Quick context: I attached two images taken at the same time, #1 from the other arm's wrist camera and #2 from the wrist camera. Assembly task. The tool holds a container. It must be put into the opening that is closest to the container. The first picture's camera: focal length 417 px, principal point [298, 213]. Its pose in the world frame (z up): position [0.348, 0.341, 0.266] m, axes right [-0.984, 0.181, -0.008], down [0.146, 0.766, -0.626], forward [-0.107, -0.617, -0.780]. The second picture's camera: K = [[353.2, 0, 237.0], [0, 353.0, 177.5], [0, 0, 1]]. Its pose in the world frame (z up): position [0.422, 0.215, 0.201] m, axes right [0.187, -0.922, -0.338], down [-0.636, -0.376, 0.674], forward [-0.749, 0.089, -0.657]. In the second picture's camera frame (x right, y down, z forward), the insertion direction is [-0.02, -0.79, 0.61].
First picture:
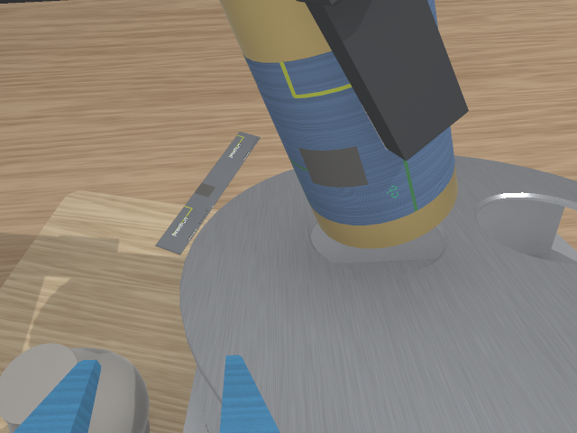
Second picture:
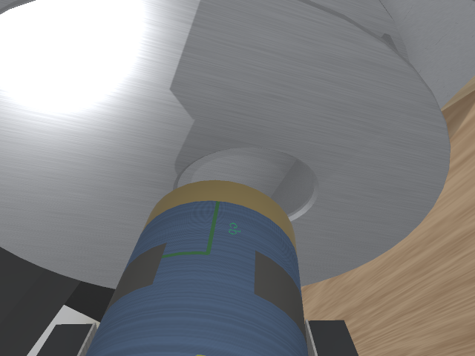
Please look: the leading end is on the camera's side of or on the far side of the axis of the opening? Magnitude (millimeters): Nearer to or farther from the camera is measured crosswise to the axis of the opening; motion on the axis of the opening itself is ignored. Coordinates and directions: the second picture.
5 mm to the camera's side
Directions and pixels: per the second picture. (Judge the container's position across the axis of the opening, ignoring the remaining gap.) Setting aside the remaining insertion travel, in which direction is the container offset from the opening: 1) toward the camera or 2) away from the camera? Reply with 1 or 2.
1
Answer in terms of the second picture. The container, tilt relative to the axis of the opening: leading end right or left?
right
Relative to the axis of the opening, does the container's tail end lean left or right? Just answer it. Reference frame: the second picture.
left
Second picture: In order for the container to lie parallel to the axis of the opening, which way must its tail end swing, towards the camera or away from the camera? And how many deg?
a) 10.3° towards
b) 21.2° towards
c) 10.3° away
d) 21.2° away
d
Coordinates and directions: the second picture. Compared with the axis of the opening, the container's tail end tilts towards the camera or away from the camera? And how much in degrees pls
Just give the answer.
21.2° towards
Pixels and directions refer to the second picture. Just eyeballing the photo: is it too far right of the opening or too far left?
It's too far left.
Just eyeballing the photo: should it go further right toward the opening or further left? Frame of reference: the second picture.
It should go further right.
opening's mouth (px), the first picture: [375, 231]
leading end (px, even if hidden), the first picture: [383, 197]
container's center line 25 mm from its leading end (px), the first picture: [371, 154]
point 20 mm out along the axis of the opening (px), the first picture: [378, 197]
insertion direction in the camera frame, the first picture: [0.03, 0.87, 0.49]
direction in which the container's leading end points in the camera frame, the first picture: [0.33, 0.70, 0.63]
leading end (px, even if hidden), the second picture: [220, 240]
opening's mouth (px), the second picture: [245, 196]
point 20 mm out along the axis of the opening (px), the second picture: [247, 232]
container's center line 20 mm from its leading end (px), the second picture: [215, 274]
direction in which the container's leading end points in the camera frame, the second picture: [0.07, -0.52, 0.85]
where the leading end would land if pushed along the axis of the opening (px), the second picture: [221, 191]
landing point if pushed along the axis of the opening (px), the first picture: [379, 245]
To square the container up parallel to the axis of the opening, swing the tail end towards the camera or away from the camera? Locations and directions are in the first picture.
away
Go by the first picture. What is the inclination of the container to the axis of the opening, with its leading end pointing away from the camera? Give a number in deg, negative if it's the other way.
15.6
